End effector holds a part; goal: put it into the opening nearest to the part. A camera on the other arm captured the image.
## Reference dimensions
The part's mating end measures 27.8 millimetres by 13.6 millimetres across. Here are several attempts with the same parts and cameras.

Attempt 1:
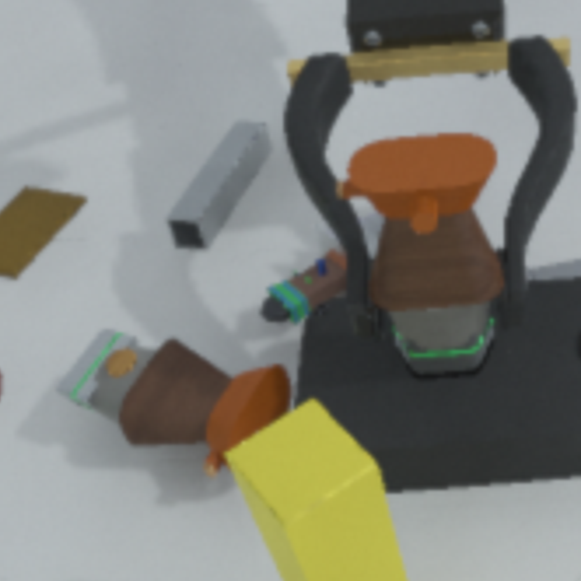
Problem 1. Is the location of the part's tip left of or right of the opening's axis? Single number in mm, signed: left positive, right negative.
0

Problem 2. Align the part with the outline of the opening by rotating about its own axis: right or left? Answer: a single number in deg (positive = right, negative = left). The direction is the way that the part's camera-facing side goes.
0.0

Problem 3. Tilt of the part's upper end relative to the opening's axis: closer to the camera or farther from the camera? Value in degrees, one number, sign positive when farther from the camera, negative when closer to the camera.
0.0

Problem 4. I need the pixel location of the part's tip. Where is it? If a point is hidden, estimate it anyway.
(445, 354)

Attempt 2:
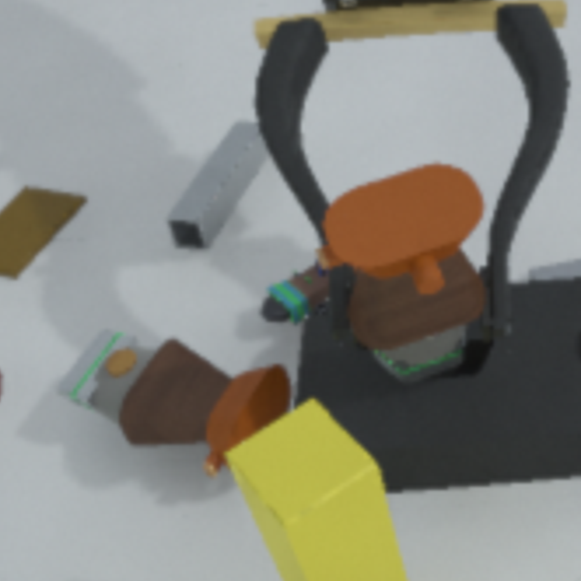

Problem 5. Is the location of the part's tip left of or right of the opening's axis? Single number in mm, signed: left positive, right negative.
5

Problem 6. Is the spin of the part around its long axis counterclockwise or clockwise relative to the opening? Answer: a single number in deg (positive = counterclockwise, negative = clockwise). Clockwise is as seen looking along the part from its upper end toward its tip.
17.9

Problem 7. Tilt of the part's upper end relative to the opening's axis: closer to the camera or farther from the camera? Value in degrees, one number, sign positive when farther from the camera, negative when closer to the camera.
-15.7

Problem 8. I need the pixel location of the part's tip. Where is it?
(426, 355)

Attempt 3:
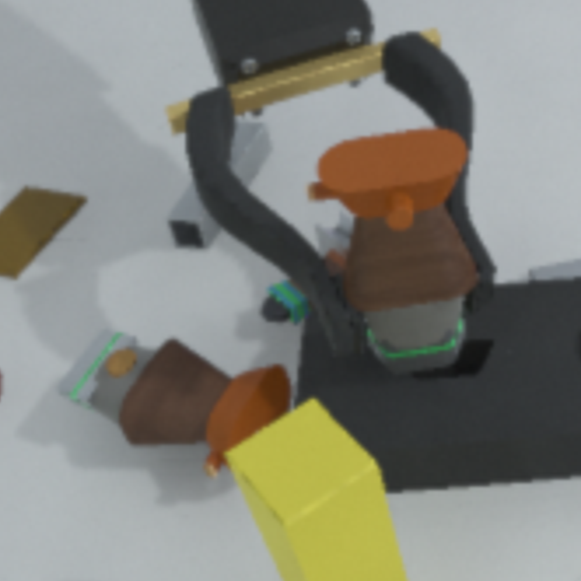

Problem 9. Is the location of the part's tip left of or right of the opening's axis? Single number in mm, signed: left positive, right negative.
7

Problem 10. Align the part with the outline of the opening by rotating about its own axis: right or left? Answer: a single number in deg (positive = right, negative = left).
-6.0

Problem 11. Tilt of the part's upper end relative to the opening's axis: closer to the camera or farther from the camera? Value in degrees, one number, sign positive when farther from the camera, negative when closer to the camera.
0.0

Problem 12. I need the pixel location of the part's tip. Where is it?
(420, 353)

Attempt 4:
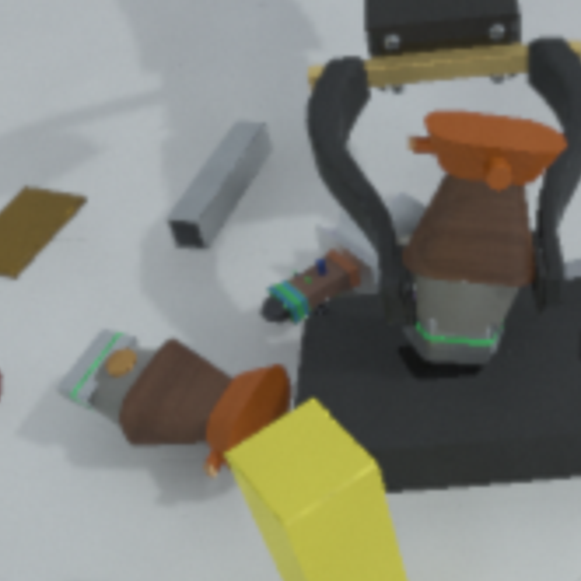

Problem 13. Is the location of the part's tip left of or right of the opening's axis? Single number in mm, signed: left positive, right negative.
-2

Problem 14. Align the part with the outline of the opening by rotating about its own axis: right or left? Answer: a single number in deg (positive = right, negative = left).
-2.6

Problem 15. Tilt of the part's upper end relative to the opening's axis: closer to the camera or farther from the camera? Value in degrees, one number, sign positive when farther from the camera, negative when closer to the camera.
10.4

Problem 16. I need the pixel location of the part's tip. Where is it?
(453, 349)

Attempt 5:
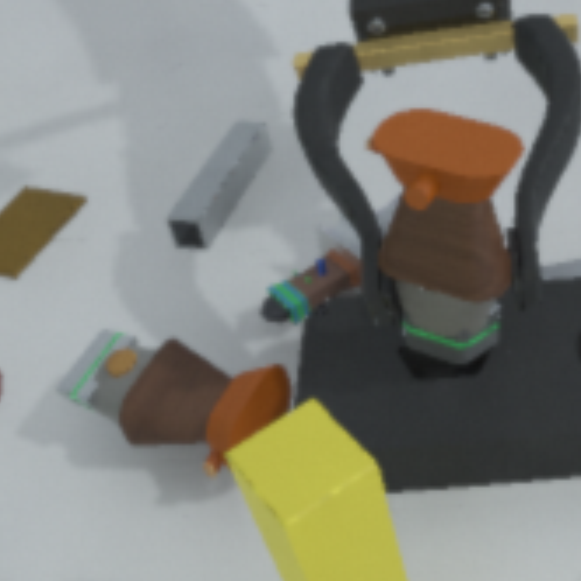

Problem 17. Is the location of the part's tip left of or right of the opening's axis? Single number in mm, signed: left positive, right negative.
0

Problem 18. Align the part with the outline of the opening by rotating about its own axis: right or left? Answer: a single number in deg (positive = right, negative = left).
25.9

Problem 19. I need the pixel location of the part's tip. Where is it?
(444, 341)

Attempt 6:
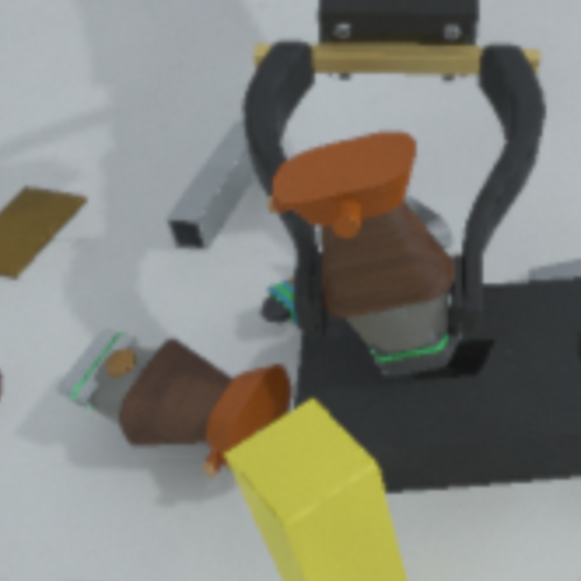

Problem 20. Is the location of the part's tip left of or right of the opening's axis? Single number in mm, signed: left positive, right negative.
8

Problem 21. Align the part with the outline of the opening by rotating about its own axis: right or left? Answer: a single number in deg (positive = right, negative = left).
0.0

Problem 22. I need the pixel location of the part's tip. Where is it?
(416, 355)

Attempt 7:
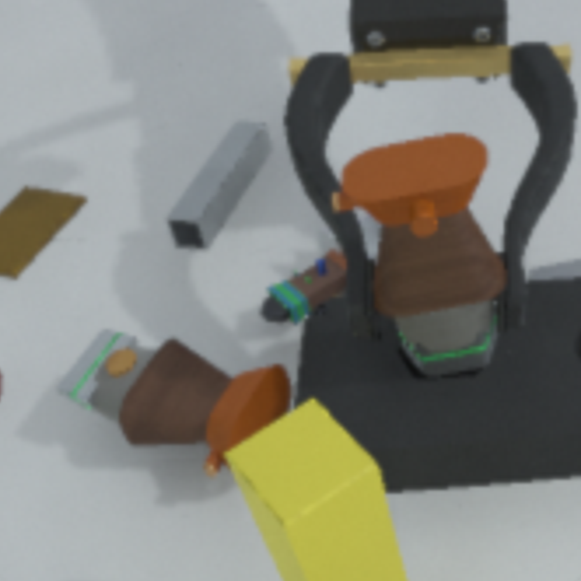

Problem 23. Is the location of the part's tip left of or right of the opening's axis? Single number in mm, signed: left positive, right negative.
-2

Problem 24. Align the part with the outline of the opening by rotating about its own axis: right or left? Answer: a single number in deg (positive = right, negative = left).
-5.0

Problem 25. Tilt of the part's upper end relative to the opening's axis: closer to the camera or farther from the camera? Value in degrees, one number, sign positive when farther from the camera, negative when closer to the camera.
0.0

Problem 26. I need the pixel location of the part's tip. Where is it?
(454, 355)

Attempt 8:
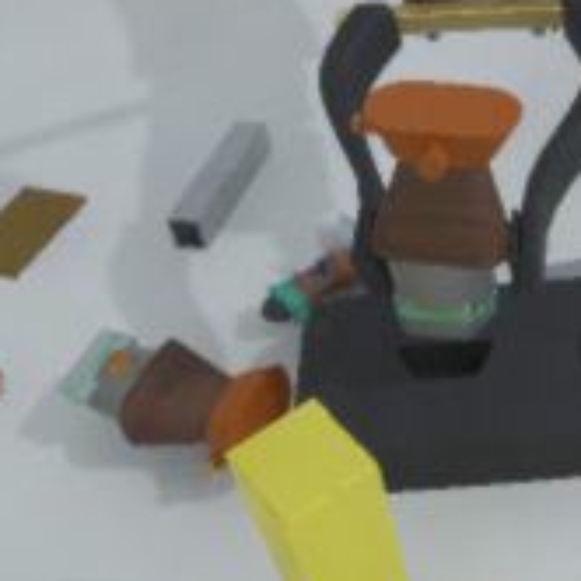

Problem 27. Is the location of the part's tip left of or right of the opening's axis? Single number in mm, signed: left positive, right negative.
0

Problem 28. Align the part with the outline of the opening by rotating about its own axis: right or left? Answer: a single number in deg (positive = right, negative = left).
10.0

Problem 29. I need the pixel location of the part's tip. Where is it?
(441, 320)
